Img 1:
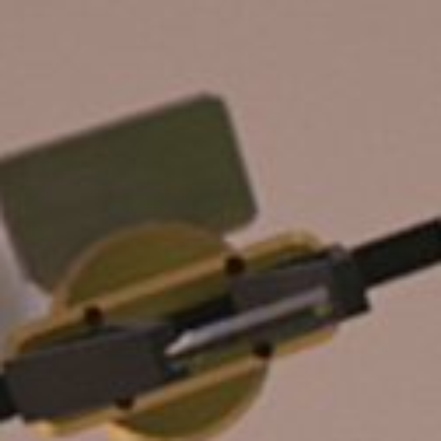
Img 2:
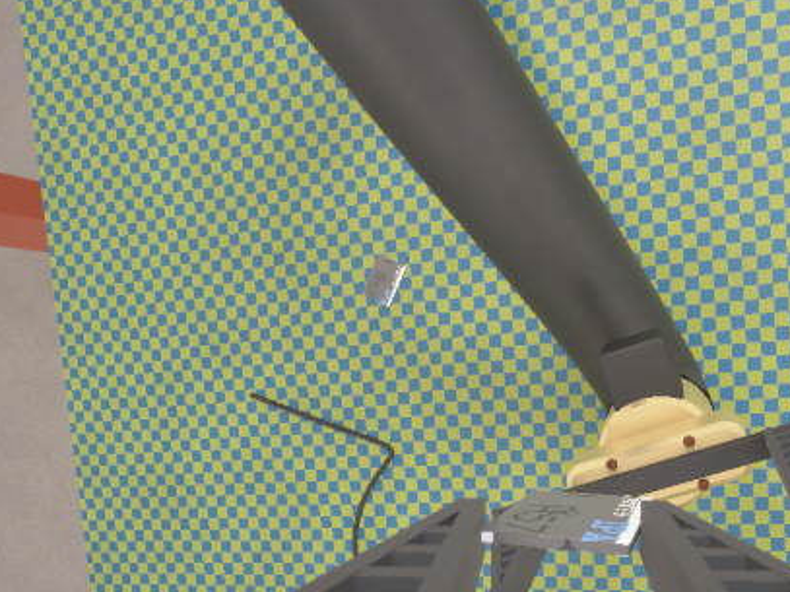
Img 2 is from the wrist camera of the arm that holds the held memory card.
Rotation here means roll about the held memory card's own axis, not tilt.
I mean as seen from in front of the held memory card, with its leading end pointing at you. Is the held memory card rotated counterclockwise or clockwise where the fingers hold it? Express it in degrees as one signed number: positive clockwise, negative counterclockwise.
0
